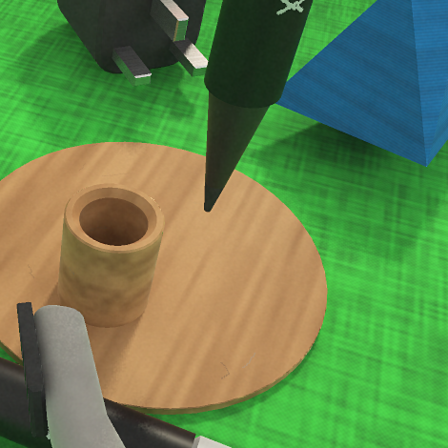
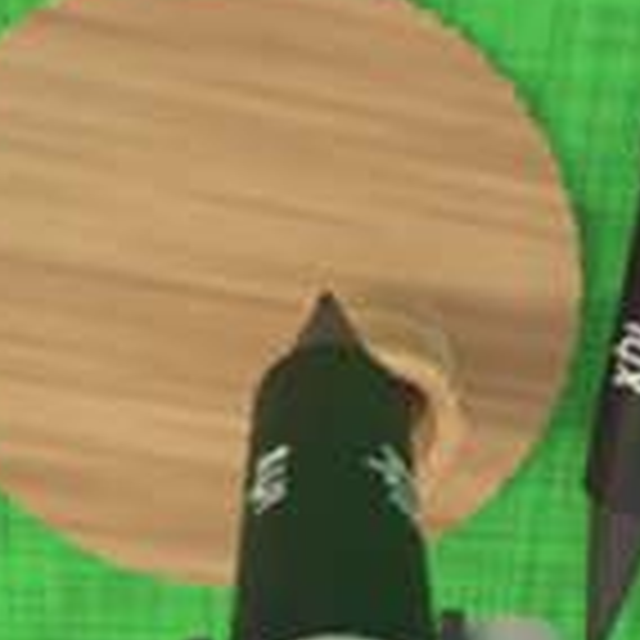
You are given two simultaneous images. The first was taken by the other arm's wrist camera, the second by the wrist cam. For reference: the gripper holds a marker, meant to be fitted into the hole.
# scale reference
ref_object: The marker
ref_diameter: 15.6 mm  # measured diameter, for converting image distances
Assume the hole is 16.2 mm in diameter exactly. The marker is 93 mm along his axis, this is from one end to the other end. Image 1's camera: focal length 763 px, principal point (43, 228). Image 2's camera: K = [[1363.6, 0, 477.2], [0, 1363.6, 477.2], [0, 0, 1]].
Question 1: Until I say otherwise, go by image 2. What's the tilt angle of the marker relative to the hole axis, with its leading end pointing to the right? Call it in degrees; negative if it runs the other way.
+0.1
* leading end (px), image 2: (326, 297)

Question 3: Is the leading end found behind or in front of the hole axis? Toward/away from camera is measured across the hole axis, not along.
in front
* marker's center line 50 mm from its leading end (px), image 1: (263, 12)
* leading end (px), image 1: (207, 209)
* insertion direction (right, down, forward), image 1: [-0.05, 0.71, 0.70]

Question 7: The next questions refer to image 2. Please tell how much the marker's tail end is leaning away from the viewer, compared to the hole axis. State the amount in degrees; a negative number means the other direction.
-0.7

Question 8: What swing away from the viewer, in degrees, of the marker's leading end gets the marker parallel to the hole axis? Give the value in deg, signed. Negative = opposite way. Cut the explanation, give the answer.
-0.7
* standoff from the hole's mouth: 3 mm
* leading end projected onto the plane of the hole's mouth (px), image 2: (326, 289)
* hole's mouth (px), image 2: (378, 434)
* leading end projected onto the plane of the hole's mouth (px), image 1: (205, 218)
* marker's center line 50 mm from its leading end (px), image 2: (331, 489)
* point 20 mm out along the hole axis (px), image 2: (385, 509)
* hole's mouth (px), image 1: (114, 215)
